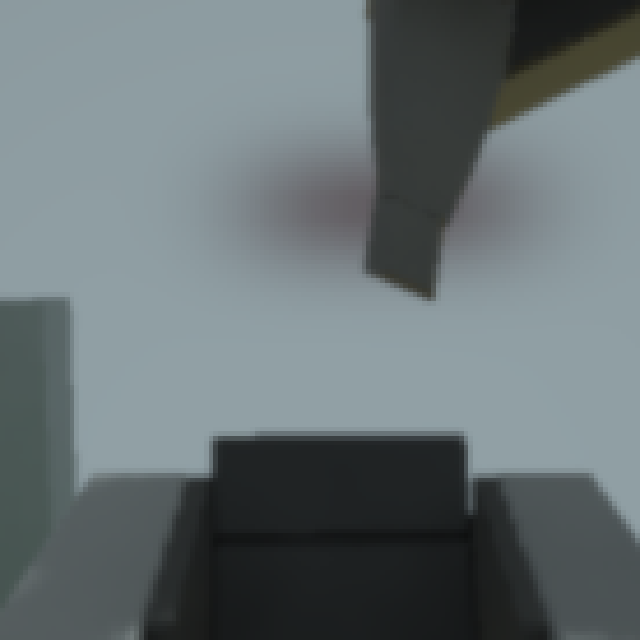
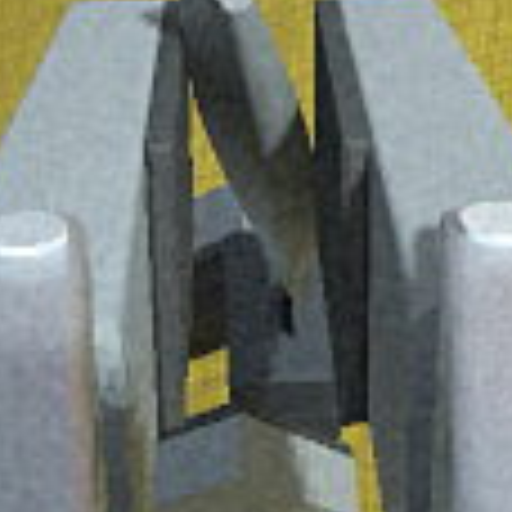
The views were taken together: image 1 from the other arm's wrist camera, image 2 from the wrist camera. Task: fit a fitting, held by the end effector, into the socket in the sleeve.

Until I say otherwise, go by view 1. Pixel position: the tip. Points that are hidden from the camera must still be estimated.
(404, 284)
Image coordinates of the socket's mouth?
(337, 470)
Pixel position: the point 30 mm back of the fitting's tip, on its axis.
(439, 35)
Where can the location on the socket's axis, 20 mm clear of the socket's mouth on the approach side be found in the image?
(331, 279)
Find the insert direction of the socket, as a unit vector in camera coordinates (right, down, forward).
[0.03, 0.92, -0.38]
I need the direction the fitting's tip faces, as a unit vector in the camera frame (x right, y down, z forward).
[-0.14, 0.94, -0.31]
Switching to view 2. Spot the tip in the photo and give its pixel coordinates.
(286, 275)
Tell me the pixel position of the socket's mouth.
(283, 304)
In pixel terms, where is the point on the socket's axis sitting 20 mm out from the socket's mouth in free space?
(281, 220)
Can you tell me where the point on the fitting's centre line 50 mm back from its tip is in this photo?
(239, 66)
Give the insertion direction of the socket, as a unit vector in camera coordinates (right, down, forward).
[0.02, 0.64, 0.76]
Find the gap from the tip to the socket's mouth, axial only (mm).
20 mm
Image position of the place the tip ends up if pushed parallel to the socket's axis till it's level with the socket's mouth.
(287, 353)
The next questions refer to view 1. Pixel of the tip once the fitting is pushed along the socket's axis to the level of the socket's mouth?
(414, 471)
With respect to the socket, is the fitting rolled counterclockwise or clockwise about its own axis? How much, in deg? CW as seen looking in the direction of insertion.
counterclockwise, 30.2°
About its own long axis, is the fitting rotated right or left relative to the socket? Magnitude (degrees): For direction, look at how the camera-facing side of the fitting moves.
right, 30.2°
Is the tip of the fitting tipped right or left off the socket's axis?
left
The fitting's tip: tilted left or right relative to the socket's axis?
left
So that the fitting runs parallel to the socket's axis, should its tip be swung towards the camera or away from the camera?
towards
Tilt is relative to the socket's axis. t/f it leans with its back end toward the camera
true
